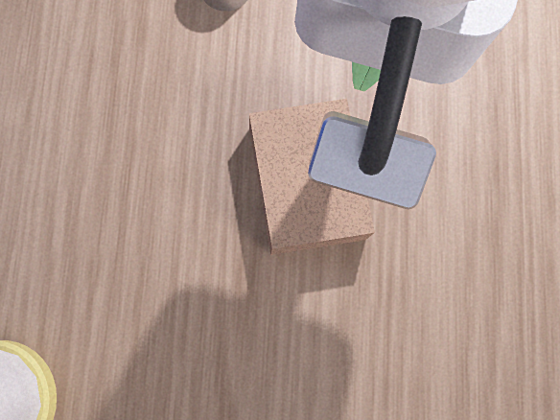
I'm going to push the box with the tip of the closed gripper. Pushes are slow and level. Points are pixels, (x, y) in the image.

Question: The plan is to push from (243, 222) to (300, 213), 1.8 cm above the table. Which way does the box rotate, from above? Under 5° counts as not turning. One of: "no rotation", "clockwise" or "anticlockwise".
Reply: anticlockwise
